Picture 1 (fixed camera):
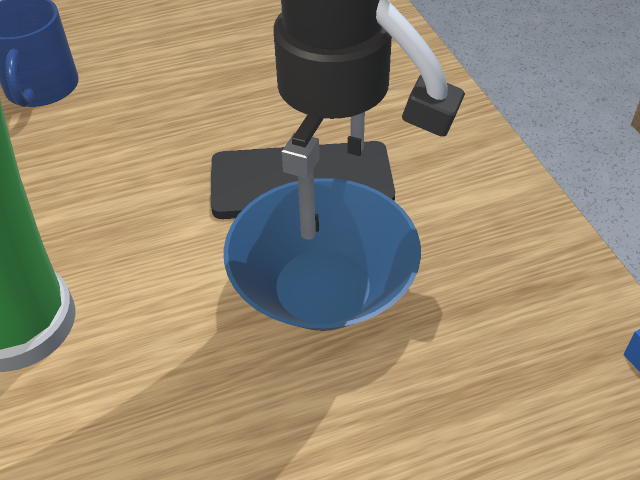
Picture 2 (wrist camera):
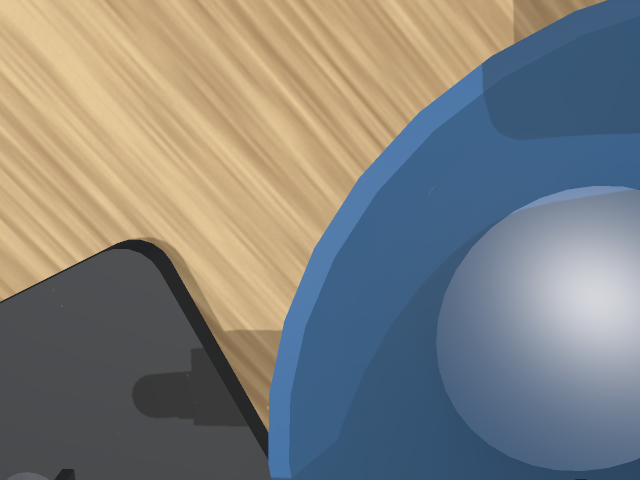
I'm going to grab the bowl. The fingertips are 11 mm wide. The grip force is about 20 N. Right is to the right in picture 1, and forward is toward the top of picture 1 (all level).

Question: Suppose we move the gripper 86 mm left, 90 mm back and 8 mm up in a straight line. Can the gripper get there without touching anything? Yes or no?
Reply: No
